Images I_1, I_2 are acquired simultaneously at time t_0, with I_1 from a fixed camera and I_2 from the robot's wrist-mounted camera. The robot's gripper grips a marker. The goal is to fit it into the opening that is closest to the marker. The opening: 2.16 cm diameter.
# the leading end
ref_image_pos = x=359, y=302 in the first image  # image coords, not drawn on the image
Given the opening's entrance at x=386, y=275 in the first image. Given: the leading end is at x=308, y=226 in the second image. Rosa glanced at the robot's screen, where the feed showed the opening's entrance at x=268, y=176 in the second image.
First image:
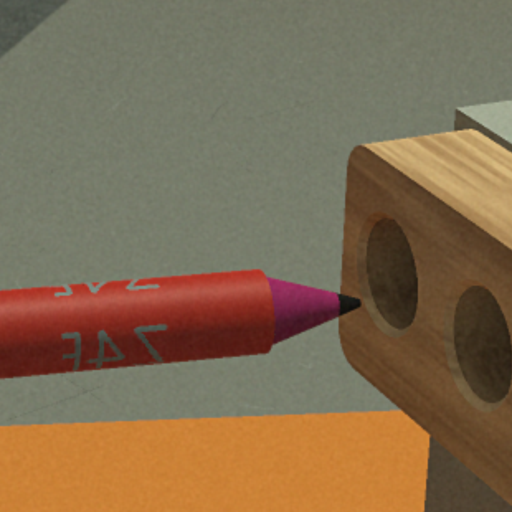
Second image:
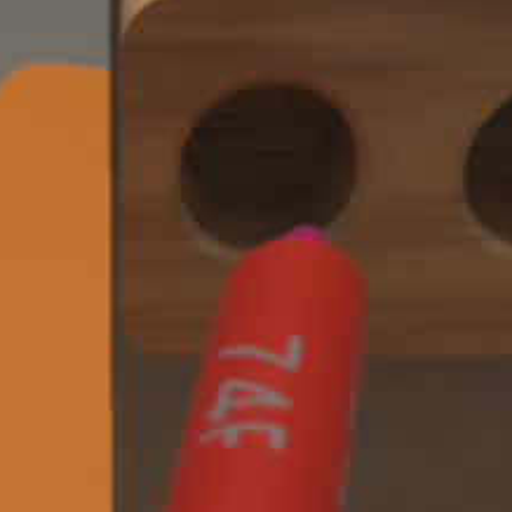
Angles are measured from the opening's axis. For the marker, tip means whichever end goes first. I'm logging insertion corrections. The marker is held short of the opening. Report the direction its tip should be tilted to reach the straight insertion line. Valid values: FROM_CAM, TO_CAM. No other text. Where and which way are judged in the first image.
FROM_CAM
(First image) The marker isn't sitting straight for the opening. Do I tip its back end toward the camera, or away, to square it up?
Toward
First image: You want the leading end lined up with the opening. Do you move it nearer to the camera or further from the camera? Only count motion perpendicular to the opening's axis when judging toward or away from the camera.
further
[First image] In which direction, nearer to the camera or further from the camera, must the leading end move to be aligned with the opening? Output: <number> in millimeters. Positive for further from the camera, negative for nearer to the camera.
+2.7
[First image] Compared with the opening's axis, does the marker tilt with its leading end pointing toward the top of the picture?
no
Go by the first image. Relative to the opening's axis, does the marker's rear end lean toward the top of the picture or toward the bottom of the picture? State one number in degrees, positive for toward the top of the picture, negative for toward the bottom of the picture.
+5
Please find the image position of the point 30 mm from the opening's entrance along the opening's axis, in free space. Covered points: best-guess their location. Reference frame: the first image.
x=247, y=299
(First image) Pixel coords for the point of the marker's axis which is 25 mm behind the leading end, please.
x=234, y=314
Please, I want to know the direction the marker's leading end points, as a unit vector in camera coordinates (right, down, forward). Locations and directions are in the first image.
[0.95, -0.12, 0.31]
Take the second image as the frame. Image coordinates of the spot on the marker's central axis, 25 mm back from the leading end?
x=288, y=330
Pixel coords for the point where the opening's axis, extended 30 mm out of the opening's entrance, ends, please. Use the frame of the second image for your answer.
x=283, y=297
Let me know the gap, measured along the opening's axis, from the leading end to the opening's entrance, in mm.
8.1
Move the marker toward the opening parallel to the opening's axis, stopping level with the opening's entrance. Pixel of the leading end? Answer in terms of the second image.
x=303, y=196
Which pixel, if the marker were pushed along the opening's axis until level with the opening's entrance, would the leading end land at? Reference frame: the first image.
x=396, y=296
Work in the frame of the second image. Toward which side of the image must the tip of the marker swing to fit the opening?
Left
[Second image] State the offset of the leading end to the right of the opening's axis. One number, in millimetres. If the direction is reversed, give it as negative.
+3.8
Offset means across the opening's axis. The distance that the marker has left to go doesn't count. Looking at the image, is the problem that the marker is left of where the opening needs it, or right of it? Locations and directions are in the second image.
It's right of it.
